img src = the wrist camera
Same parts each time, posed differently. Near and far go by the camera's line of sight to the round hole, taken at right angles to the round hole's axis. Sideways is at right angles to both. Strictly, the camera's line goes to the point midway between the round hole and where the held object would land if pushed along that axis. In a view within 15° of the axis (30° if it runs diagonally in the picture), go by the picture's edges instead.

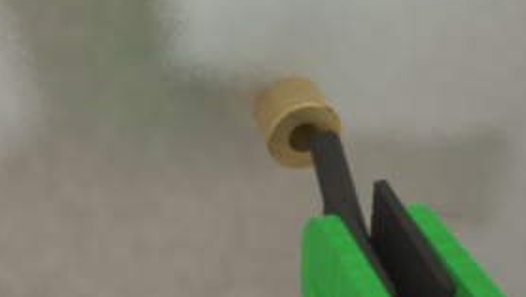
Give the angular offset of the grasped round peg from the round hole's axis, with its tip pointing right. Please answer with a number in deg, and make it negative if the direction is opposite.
9
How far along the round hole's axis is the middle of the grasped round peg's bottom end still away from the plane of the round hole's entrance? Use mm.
1 mm

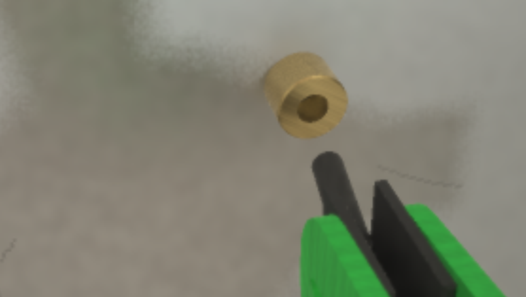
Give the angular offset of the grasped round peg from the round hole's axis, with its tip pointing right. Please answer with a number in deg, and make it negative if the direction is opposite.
5
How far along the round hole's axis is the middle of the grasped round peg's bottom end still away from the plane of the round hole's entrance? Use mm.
13 mm

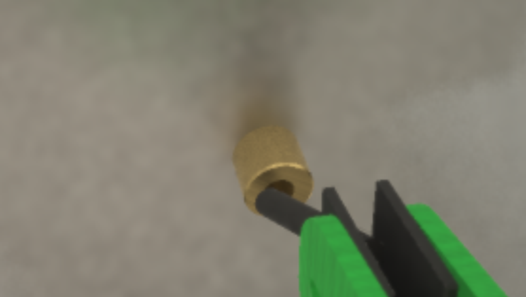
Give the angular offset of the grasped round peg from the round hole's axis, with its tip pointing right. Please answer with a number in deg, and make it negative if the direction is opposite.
-19
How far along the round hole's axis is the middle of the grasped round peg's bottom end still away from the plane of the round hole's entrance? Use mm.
3 mm

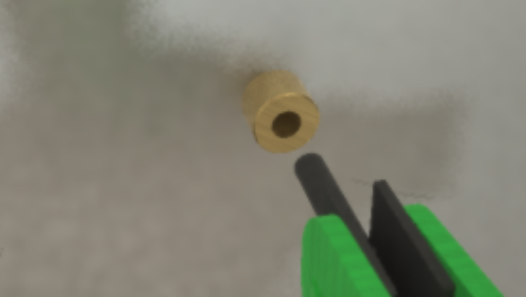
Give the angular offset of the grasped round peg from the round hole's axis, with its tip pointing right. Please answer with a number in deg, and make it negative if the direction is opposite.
0
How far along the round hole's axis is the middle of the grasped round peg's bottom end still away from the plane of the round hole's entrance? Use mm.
17 mm

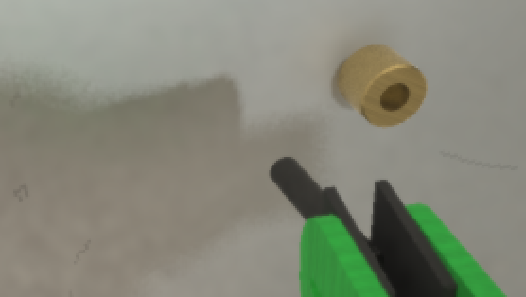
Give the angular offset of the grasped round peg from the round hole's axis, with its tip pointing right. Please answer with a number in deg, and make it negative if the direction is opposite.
-2
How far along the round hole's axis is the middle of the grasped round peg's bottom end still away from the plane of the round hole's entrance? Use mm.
18 mm

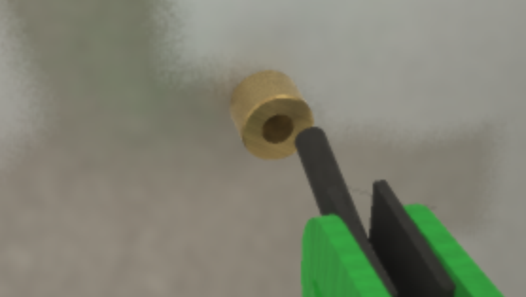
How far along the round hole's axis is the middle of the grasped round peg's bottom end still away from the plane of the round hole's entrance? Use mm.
5 mm

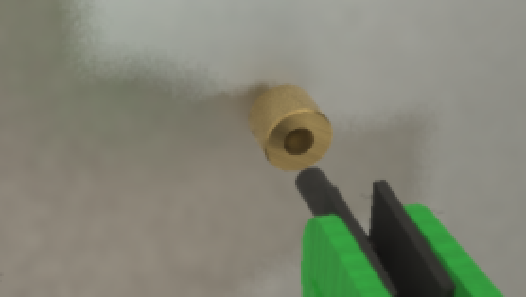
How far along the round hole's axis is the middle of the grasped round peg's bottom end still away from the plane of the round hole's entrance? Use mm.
9 mm
